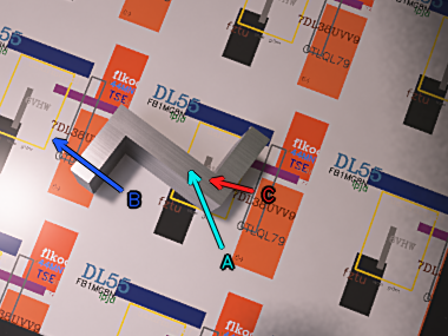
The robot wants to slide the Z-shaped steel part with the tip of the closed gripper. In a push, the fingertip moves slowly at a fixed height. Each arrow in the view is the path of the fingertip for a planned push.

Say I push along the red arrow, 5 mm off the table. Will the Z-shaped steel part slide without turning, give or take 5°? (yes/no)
yes
